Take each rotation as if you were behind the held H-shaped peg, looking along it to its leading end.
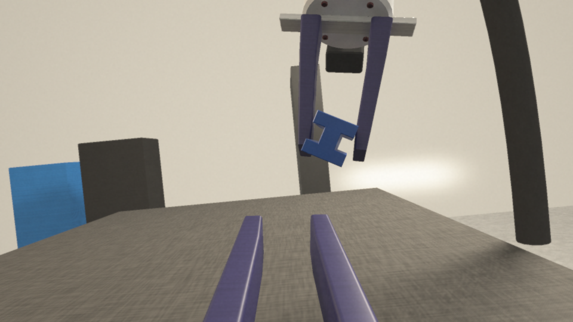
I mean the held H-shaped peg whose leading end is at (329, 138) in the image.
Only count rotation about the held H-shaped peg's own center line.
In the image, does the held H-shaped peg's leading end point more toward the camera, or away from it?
toward
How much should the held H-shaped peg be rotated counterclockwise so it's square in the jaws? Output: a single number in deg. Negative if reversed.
-17
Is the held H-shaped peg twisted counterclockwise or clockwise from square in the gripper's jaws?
counterclockwise
